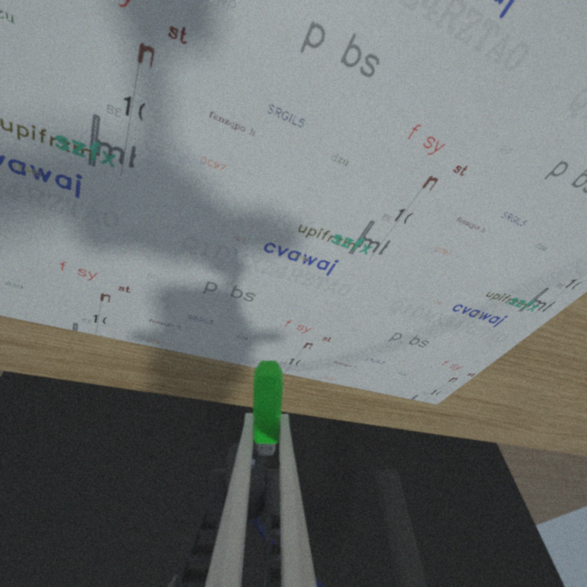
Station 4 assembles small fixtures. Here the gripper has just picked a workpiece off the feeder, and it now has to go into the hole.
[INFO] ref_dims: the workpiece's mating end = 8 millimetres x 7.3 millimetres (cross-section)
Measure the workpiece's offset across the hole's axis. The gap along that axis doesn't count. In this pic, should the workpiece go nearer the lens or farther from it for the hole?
Nearer

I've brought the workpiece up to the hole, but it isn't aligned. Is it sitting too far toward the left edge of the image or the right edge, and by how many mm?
The right edge, 8.1 mm

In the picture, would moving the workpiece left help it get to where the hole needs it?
Yes
